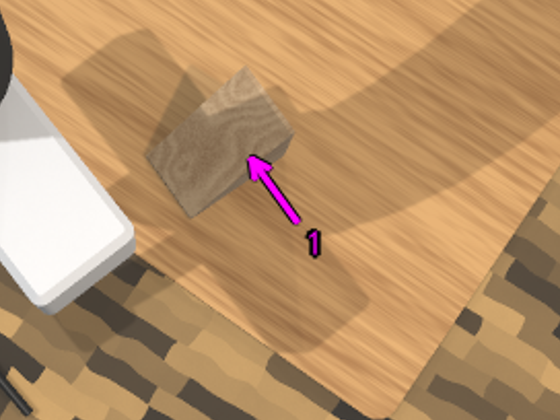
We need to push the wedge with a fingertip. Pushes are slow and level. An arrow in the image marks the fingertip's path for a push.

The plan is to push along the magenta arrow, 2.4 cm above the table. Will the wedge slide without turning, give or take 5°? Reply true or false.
true
